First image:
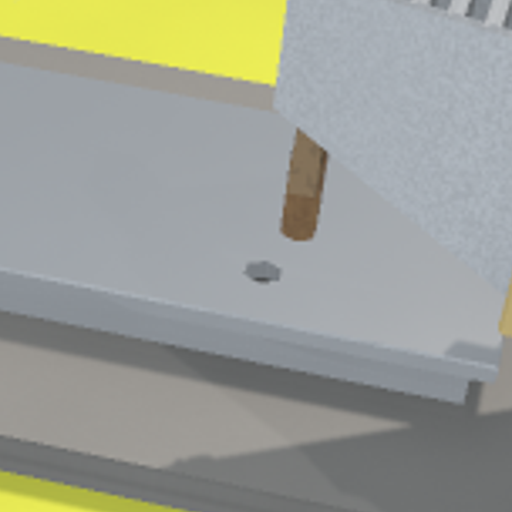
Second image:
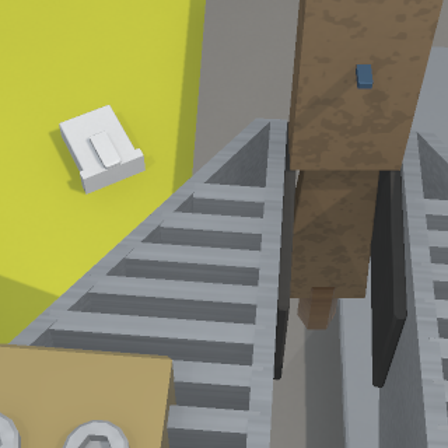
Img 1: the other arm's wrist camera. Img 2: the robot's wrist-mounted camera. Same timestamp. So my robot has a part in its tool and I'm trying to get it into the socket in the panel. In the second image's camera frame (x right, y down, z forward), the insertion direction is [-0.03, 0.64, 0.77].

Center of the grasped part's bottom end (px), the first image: (298, 232)
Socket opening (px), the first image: (263, 272)
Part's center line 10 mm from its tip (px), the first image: (308, 163)
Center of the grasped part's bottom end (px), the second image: (315, 316)
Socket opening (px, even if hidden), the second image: (418, 339)
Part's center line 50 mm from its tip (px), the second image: (355, 73)
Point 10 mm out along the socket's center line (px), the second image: (429, 309)
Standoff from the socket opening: 18.6 mm
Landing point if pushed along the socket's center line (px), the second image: (306, 372)
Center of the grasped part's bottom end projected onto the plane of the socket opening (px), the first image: (280, 348)

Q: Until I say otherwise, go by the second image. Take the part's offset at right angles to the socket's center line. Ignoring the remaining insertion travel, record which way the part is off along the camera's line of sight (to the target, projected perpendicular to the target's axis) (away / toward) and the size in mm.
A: Toward, 11.1 mm

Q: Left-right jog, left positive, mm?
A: -15.2 mm

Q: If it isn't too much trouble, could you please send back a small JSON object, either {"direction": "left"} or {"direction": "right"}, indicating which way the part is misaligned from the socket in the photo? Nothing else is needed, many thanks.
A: {"direction": "left"}

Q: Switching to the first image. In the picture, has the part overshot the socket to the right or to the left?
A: It has overshot to the right.

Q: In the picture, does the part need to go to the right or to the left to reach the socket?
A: It needs to go to the left.
